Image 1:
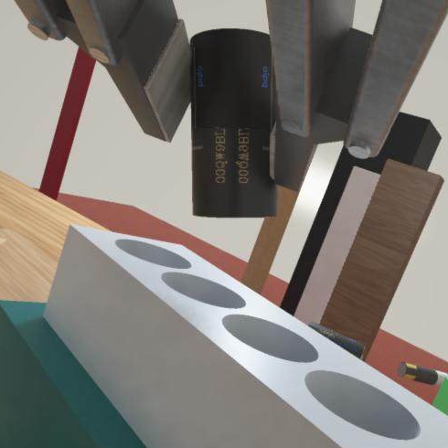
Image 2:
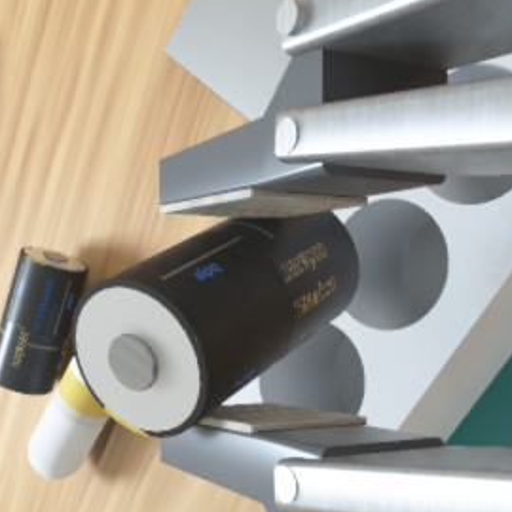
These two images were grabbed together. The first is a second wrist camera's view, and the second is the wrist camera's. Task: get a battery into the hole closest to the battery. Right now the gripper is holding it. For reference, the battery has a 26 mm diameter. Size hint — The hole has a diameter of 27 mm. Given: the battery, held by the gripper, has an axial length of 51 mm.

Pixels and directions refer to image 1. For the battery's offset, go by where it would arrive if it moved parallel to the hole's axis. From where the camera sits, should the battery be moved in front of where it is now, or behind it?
in front

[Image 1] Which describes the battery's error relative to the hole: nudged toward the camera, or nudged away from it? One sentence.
It's nudged away from the camera.

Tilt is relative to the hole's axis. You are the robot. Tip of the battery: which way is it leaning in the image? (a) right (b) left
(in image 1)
a

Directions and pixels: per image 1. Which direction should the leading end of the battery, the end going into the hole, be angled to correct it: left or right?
left

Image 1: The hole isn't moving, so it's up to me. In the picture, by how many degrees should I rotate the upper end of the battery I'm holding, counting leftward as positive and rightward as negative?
-19.8°

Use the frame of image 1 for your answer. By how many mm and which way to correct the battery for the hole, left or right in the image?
1.3 mm left

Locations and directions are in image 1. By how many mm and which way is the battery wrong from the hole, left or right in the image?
1.3 mm right

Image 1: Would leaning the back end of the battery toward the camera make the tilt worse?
No

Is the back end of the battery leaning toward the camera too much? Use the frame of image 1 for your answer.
No

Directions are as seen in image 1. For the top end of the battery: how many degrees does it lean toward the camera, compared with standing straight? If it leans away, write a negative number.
-2.8°
